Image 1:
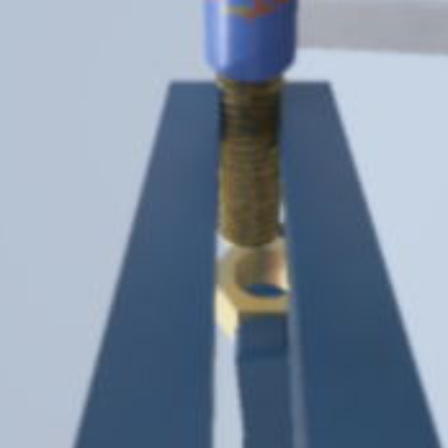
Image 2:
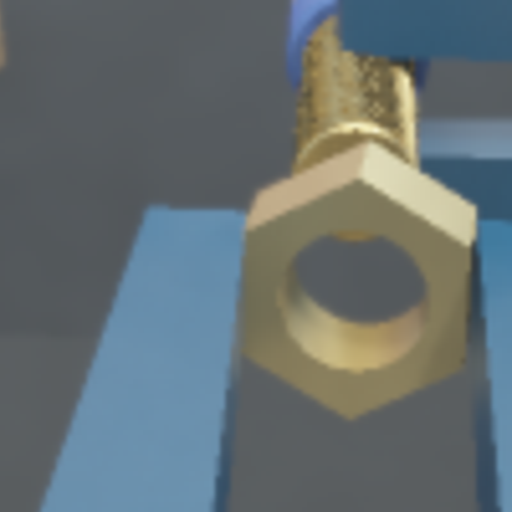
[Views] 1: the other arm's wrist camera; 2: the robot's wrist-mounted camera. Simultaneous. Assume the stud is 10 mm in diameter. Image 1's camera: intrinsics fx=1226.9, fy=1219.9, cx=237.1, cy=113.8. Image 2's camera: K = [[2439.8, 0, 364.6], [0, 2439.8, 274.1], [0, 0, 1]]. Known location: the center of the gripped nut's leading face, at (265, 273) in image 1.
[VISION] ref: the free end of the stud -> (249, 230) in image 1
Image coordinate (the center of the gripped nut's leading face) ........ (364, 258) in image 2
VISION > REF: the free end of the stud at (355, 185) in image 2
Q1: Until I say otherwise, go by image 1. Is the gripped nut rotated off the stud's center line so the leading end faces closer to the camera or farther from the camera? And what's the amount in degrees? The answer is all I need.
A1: Closer, 5°
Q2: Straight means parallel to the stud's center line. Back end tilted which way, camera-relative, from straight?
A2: Away from the camera.
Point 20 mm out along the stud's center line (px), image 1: (248, 320)
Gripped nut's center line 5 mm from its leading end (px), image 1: (265, 293)
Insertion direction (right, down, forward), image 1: [0.00, -0.81, -0.59]
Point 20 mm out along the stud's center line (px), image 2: (353, 284)
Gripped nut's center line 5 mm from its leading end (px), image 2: (358, 282)
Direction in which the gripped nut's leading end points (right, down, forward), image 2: [0.09, -0.36, 0.93]
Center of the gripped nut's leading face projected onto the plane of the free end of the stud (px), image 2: (365, 218)
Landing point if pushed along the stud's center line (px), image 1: (266, 233)
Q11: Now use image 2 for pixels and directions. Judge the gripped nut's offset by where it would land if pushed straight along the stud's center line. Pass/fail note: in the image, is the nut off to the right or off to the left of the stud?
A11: Off to the right
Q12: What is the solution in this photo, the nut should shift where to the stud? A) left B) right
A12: A
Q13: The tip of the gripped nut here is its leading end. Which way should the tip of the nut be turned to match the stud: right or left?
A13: Left
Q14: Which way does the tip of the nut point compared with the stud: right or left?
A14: Right
